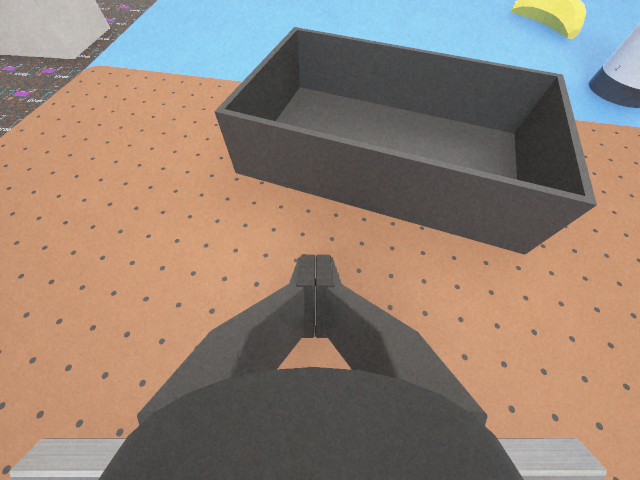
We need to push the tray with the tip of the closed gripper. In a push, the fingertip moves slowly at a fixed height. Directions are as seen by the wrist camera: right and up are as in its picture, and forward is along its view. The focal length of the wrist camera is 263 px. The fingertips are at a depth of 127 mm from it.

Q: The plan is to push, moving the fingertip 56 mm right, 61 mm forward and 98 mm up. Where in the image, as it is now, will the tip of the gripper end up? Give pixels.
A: (395, 128)

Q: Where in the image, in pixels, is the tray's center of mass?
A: (391, 134)

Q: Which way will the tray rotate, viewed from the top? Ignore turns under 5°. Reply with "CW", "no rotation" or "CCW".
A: no rotation

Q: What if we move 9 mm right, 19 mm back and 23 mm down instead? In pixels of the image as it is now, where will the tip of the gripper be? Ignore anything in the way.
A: (337, 340)

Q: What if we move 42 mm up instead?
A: (315, 190)
